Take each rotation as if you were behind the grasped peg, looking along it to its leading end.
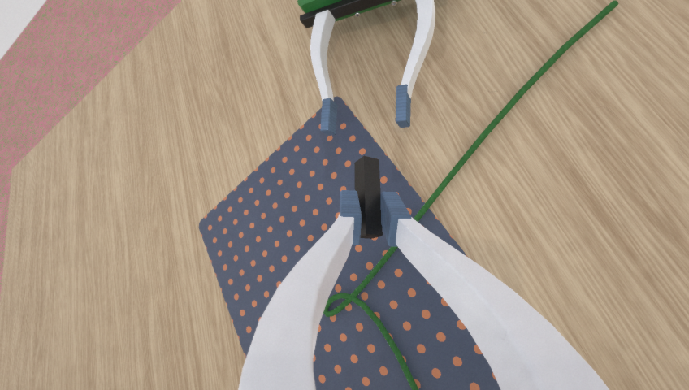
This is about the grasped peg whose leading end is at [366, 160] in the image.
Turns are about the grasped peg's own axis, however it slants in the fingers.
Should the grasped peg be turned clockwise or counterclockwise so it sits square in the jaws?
counterclockwise
